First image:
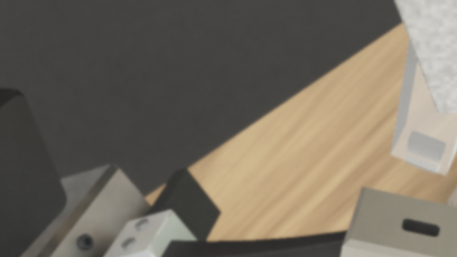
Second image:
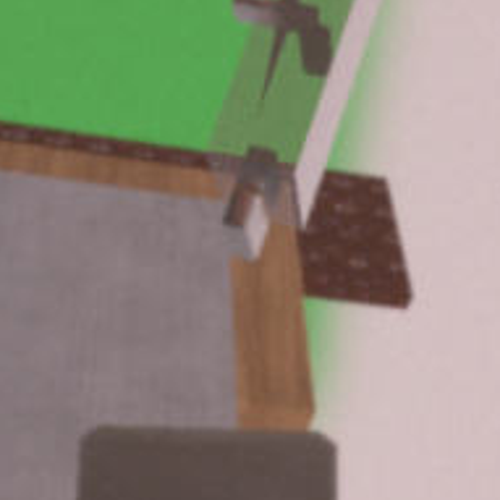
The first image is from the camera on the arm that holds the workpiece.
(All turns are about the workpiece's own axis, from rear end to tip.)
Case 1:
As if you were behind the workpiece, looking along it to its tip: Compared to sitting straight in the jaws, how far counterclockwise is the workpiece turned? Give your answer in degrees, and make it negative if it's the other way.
-13.9

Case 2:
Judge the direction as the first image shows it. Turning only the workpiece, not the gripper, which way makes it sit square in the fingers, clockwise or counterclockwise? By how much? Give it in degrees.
Counterclockwise, 13.9 deg
